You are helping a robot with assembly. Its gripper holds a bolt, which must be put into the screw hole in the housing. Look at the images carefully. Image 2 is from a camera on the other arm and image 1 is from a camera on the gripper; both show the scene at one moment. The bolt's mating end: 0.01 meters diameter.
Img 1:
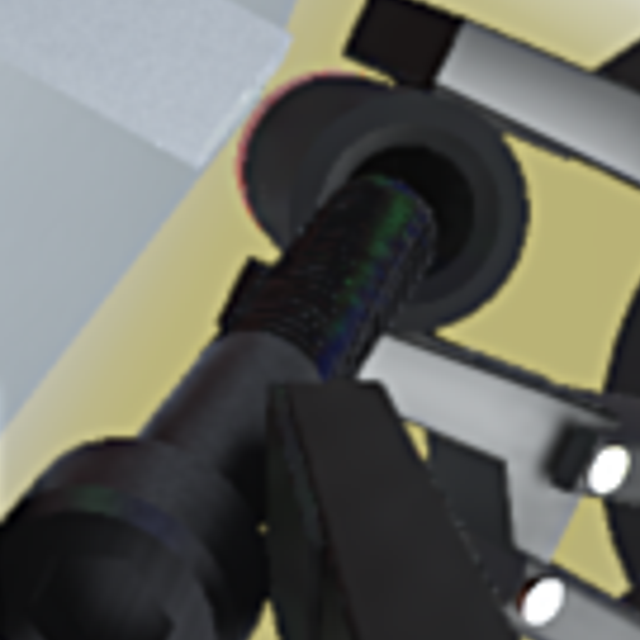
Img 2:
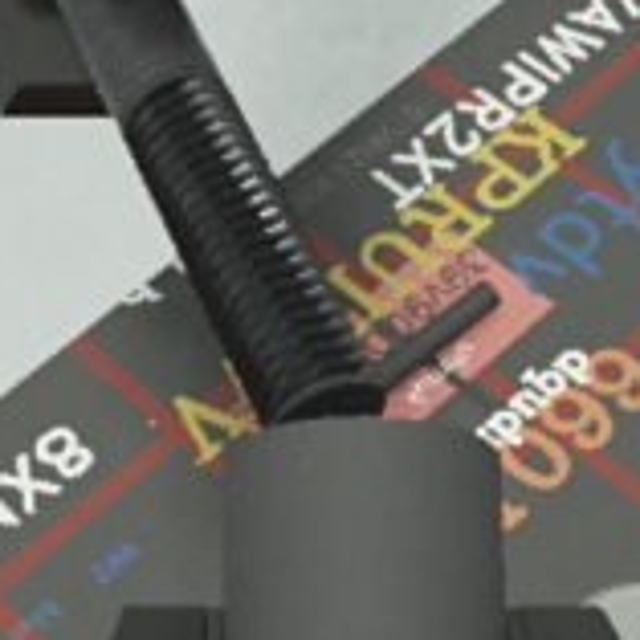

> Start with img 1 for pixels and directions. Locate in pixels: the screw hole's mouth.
(409,215)

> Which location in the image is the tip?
(377,231)

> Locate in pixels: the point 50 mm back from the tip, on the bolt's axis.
(174,514)

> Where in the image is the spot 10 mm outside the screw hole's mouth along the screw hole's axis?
(432,229)

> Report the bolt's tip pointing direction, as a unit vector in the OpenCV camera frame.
[0.36, -0.38, 0.86]

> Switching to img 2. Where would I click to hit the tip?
(329,422)

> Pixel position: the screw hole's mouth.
(361,460)

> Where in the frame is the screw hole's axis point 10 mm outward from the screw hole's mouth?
(360,330)

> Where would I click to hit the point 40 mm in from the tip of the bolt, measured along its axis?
(147,56)

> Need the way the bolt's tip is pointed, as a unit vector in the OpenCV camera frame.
[0.37, 0.80, -0.46]

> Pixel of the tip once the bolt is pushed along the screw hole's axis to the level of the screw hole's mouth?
(330,471)

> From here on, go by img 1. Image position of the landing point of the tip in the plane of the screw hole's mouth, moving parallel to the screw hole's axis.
(369,226)

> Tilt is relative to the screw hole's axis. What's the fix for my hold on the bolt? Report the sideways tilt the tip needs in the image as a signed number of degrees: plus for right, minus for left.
-22°

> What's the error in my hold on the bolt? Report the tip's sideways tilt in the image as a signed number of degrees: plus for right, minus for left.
22°

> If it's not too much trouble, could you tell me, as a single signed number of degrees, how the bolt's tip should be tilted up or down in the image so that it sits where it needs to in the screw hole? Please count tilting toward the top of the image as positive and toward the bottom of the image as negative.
-14°

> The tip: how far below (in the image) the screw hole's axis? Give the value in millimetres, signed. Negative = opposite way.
0.9

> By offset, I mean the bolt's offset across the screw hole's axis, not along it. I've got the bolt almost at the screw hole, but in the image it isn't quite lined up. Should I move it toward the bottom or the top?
top

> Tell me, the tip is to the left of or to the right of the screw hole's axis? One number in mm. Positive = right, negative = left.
-3.3

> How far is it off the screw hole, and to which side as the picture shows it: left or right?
3.3 mm to the left
